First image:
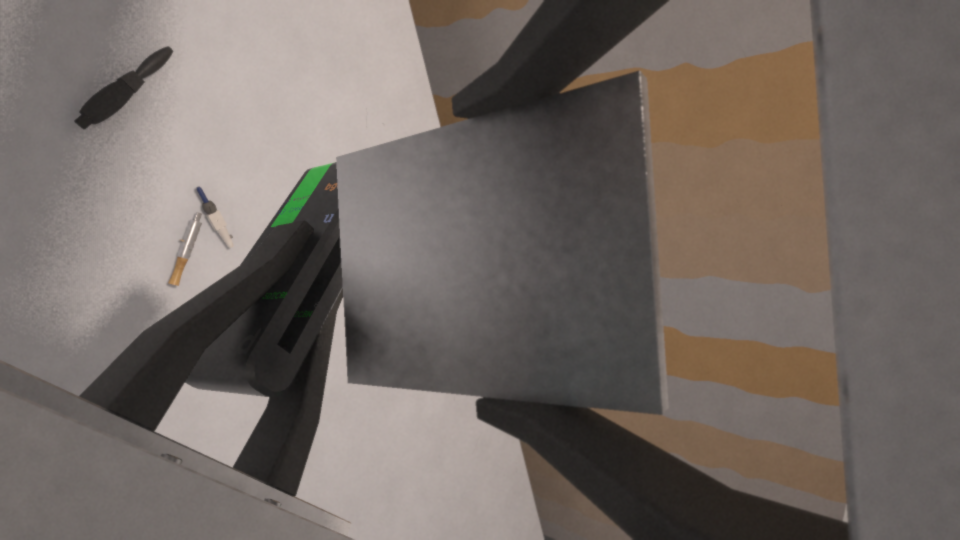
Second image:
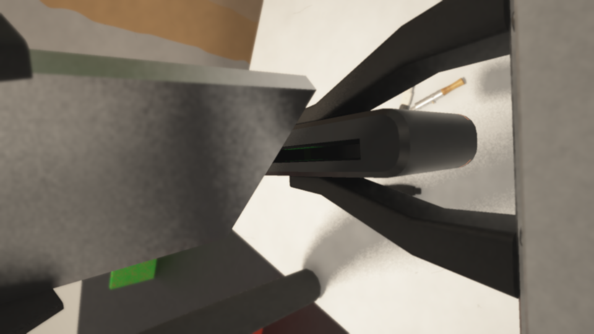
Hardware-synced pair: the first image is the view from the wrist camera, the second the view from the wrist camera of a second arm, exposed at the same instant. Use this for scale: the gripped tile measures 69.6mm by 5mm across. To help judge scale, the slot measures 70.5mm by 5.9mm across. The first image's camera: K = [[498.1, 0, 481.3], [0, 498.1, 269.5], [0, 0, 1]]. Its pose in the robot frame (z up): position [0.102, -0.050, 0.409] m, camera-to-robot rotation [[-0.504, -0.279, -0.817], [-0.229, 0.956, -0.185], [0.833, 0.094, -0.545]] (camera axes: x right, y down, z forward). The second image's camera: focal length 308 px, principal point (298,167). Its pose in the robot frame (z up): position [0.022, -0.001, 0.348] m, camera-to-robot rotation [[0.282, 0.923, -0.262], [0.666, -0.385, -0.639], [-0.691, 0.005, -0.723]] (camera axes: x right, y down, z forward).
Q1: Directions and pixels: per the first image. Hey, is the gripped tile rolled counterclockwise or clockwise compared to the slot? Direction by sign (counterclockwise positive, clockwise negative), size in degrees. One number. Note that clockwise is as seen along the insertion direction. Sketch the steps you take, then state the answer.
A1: Across its leading end, its midline runs from (342,158) to (353,381)
Matched to the slot, that would run from (392,190) to (290,369)
So it's rolled about 39° counterclockwise
So: 39

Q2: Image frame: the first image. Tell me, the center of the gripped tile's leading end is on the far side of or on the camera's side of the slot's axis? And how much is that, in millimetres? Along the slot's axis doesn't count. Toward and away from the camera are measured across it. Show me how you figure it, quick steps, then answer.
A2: The first image: leading end at (347,269), slot at (333,260)
The second image: leading end at (257,175), slot at (284,154)
Let g be the gap along the axis, d the offset away from the first image's camera, and s the offset downward in the first image
s ≈ 3.2 mm
In the first image it looks 3.9 mm out along the axis: 0.68 g + 0.73 d - 0.01 s = 3.9
In the second image it looks 5.8 mm across the axis (down is positive): -0.73 d - 0.68 s = 5.8
Solving: g = 17.5 mm, d = -10.9 mm
So: 10.9 mm to the camera's side

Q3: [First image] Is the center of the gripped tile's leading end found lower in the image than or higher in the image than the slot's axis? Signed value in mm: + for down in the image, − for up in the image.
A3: 3.2

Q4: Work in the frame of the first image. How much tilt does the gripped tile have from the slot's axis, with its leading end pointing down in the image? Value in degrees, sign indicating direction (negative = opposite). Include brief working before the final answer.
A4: Leading end at (347,269)
50 mm back along its center line: (479,257)
If it were straight, that would be at (486,258)
The difference has a component of 1.4 px up in the image
At about 3.88 px/mm, that's 1.4 / 3.88 = 0.4 mm
Its back end leans asin(0.4 / 50) = 0° that way
So: 0

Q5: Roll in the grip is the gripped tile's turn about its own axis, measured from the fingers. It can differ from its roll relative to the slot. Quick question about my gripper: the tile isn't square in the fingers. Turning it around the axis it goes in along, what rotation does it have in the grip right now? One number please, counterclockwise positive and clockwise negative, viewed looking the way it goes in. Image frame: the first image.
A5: -2°

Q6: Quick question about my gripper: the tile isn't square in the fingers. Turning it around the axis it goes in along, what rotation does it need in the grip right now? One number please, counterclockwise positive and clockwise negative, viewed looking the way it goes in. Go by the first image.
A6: 2°

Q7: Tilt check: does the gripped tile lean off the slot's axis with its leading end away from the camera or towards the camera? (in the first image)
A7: away

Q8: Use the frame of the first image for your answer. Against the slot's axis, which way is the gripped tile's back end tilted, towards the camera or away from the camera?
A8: towards
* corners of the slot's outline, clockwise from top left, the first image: (369,184), (377,195), (290,354), (276,344)
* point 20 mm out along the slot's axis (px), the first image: (376,256)
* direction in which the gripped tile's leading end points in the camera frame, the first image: [-0.82, 0.06, 0.56]
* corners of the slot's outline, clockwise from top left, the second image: (239,151), (359,138), (360,159), (240,164)
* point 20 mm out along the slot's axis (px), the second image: (234,157)
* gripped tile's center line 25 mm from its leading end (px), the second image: (173,188)
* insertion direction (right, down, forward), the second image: [0.79, -0.07, 0.61]
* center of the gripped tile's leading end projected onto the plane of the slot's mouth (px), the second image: (302,170)
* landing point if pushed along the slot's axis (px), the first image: (309,272)
